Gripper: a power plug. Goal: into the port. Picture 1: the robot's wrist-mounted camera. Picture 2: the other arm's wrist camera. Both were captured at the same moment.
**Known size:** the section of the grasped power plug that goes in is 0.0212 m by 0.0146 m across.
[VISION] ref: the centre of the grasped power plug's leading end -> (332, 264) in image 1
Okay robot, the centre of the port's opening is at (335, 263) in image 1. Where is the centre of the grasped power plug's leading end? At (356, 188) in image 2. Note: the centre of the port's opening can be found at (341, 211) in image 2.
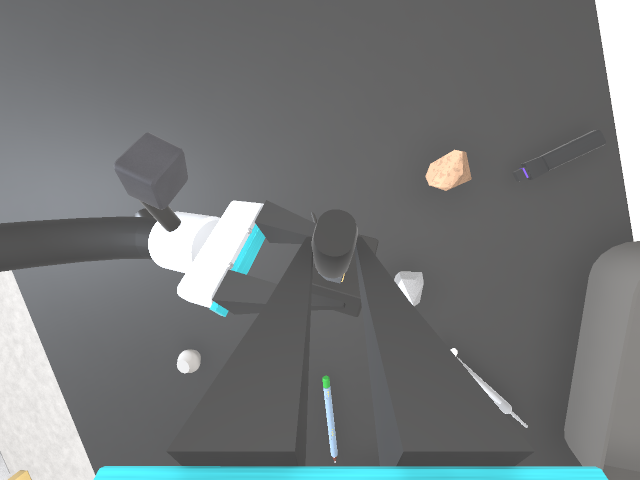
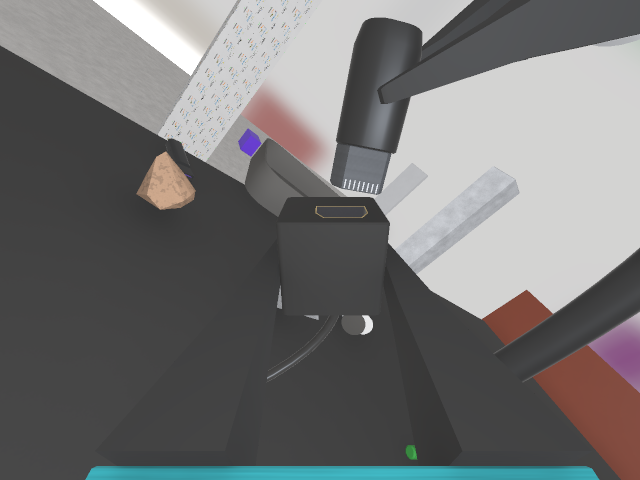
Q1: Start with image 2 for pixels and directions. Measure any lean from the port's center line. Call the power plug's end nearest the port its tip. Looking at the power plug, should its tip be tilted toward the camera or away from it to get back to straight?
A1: away
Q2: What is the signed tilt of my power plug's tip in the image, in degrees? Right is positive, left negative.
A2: -10°
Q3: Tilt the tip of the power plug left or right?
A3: Right
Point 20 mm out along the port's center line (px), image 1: (335, 248)
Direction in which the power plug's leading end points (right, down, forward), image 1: [0.01, 0.35, 0.94]
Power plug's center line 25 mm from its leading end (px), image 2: (370, 124)
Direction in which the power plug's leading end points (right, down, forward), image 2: [-0.18, 0.93, 0.32]
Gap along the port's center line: 10.2 mm
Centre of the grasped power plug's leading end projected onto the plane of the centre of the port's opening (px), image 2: (354, 211)
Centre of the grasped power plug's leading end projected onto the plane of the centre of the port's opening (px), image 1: (332, 270)
